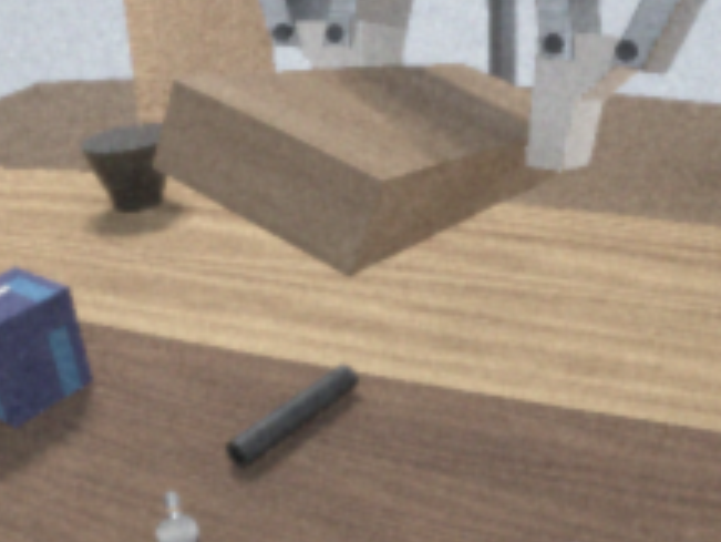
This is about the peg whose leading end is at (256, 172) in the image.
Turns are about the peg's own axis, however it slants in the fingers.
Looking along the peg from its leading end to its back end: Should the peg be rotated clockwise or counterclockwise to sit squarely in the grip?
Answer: counterclockwise

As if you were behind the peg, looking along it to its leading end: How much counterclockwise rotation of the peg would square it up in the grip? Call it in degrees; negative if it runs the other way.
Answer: -18.6
